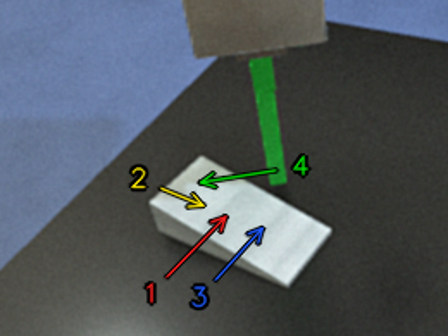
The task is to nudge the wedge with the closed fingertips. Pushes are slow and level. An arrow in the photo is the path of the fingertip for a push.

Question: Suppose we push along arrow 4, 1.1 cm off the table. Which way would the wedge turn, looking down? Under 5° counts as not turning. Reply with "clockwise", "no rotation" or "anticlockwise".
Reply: anticlockwise
